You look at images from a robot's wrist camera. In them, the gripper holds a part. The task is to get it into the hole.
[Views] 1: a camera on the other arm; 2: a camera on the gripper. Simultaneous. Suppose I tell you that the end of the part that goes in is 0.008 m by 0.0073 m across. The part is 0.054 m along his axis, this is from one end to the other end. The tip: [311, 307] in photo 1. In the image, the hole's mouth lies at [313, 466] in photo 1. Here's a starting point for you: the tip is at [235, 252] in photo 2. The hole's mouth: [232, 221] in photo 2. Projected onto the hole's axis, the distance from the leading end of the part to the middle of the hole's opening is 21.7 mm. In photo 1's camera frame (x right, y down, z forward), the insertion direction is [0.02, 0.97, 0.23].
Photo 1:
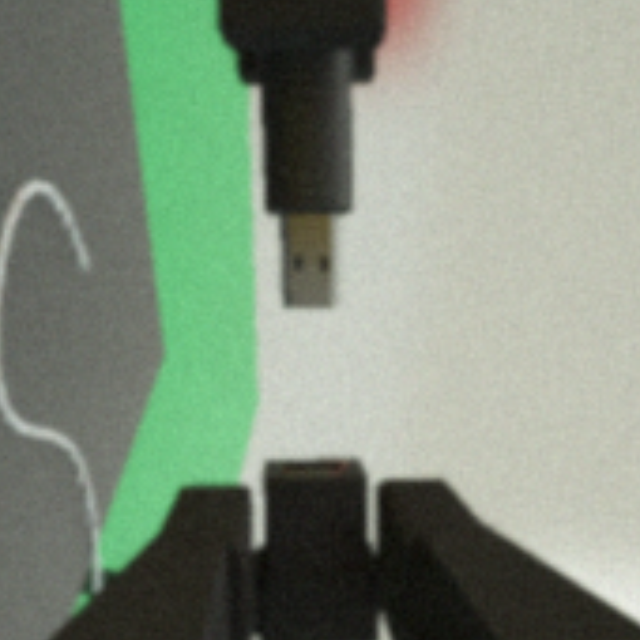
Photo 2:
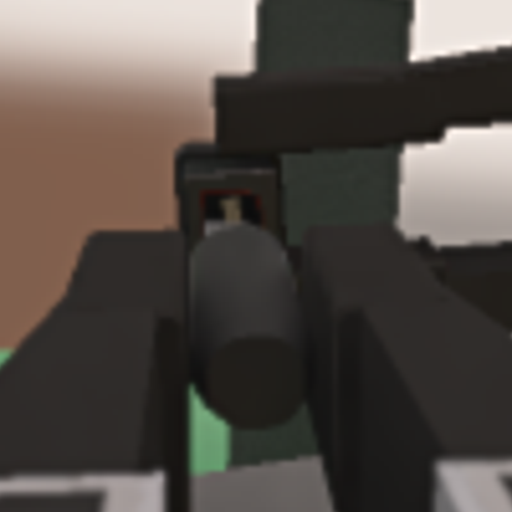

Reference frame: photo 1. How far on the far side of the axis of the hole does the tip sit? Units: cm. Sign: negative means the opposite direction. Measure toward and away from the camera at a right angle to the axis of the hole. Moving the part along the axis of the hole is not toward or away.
+0.03
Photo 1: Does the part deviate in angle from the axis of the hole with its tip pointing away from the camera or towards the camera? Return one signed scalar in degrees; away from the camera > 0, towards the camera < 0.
0
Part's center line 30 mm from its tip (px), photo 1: [305, 67]
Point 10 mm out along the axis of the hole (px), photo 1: [311, 395]
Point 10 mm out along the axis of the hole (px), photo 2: [234, 235]
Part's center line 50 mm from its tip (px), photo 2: [254, 370]
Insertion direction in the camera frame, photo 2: [-0.07, -0.23, 0.97]
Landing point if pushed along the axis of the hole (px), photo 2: [230, 219]
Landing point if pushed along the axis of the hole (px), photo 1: [315, 466]
